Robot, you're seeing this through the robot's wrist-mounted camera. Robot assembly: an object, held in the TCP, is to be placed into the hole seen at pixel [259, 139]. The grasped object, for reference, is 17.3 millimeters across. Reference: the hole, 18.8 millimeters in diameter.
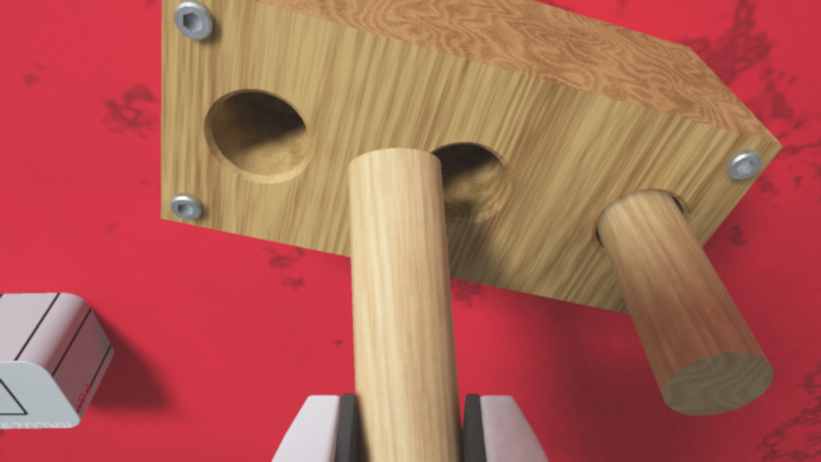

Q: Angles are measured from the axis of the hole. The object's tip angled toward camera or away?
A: toward
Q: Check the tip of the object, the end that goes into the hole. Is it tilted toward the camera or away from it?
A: Toward the camera
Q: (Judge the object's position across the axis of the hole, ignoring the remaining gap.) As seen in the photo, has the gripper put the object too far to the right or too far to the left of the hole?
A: It has put it too far to the right.
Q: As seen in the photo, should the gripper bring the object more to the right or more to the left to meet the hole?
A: It should bring it more to the left.
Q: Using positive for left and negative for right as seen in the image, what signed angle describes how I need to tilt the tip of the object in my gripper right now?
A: -12°
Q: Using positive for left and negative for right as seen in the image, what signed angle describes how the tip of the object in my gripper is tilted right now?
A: 12°
